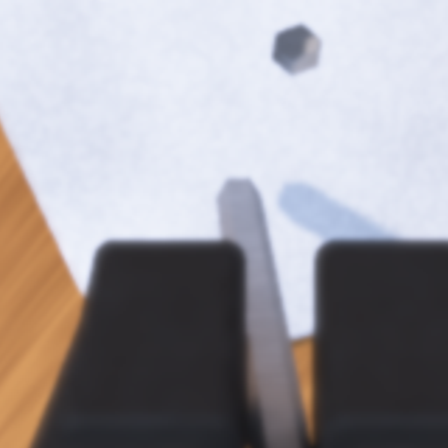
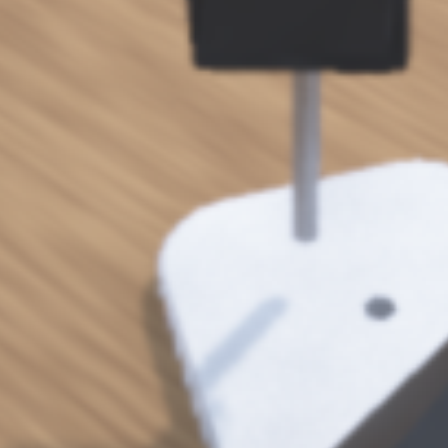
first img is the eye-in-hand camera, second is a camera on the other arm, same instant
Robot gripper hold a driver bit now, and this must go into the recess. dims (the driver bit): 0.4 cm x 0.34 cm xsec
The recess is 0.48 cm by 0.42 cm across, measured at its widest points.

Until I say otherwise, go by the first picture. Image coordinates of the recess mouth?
x=297, y=49
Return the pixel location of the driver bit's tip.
x=238, y=195
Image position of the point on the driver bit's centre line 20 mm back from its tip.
x=253, y=287
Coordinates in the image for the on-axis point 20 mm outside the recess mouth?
x=303, y=132
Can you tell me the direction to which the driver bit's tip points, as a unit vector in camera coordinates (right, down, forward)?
[-0.08, -0.48, 0.87]
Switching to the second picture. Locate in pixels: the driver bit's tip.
x=305, y=234
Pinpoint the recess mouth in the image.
x=379, y=308
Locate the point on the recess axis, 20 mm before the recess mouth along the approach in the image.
x=378, y=200
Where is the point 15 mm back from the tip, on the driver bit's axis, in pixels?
x=306, y=157
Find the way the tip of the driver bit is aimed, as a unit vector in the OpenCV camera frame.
[-0.02, 0.72, 0.69]
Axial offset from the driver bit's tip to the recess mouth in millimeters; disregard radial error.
8.3 mm
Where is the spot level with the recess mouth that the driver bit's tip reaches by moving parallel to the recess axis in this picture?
x=307, y=277
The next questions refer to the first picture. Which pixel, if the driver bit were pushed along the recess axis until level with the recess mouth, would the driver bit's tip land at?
x=238, y=159
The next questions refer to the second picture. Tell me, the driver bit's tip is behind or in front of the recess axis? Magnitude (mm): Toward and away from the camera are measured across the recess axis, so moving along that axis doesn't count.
5.9 mm behind
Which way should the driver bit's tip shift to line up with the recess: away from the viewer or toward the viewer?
toward
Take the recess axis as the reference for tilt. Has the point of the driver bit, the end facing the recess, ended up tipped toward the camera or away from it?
Away from it
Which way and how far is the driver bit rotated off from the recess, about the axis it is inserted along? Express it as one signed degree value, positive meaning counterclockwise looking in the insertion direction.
-18°
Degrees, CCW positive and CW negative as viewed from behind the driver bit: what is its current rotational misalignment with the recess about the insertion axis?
-18°
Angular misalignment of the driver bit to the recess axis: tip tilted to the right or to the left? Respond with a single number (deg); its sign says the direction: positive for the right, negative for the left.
-2
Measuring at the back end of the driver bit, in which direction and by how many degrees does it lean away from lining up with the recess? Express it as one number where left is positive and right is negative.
-2°
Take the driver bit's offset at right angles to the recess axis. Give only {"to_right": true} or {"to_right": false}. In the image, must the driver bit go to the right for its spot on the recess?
{"to_right": true}
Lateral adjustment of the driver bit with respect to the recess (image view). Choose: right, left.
Right
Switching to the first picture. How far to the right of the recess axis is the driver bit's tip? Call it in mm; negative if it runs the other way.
-5.4
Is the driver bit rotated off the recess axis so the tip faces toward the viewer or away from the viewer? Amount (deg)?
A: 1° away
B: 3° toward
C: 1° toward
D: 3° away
D
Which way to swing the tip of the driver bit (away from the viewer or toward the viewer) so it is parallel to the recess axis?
toward
